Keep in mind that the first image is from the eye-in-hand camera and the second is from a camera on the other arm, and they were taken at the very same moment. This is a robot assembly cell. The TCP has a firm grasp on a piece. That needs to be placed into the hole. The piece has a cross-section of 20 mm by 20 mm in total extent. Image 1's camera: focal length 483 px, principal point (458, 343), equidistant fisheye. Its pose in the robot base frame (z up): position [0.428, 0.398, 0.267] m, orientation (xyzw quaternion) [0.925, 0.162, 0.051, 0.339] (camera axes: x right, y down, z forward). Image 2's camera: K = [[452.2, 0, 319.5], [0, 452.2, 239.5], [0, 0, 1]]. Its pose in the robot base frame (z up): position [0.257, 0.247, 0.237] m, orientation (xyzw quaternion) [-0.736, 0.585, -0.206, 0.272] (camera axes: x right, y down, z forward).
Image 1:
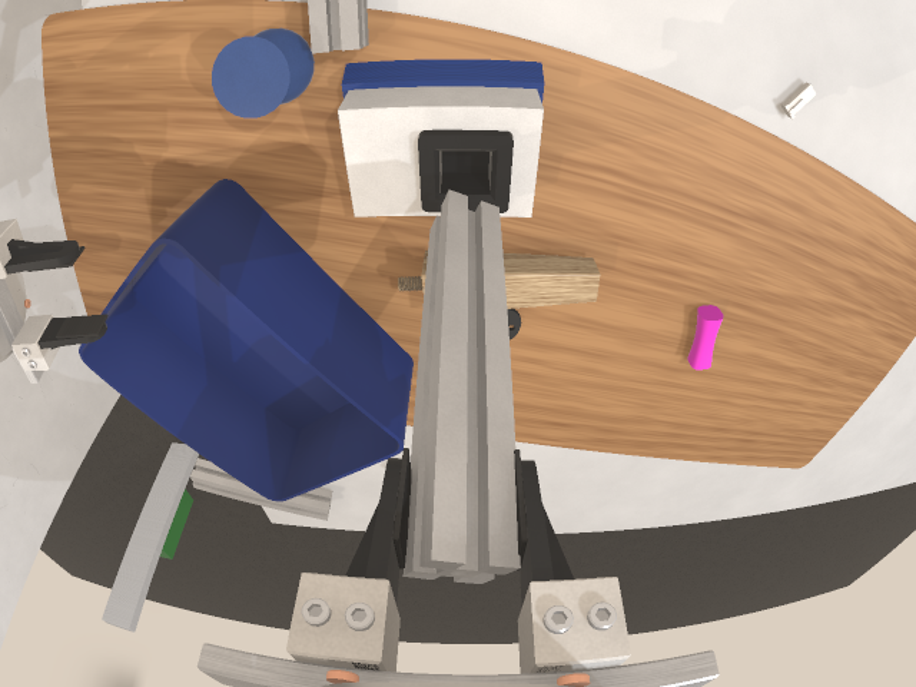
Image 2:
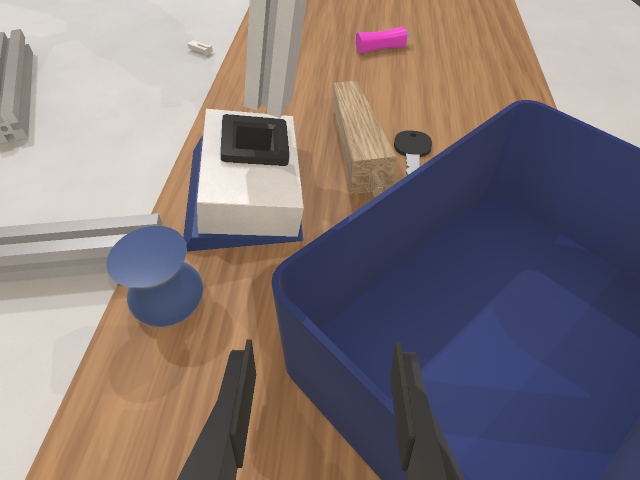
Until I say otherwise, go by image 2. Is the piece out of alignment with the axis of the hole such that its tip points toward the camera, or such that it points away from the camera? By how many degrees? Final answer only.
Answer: 0 deg
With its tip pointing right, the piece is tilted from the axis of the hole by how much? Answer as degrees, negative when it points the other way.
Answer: 0
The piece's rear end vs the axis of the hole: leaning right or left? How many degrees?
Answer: 0 deg
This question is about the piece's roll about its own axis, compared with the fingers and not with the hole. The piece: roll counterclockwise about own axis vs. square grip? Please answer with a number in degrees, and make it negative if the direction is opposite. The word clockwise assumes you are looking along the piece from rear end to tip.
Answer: -22
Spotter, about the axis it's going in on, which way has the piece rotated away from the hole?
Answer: Clockwise
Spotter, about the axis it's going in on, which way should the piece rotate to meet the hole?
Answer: Counterclockwise
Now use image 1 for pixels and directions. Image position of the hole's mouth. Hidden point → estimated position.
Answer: (465, 175)
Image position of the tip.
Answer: (464, 218)
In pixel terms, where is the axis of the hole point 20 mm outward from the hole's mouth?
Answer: (465, 202)
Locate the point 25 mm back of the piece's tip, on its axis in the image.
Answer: (463, 261)
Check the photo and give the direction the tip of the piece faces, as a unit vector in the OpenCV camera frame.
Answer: [0.02, -0.78, 0.63]
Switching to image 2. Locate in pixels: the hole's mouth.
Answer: (255, 135)
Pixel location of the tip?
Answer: (268, 102)
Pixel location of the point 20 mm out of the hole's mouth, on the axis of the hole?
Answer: (257, 105)
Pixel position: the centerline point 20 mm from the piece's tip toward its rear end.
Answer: (272, 67)
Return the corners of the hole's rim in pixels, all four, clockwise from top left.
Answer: (236, 123), (273, 126), (274, 149), (236, 146)
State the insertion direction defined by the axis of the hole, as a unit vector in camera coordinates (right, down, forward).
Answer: [-0.17, 0.65, 0.74]
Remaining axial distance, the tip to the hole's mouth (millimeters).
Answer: 22.3 mm
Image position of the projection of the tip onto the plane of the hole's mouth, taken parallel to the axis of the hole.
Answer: (265, 137)
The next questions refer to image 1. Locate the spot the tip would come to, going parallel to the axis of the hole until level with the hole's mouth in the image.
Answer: (464, 187)
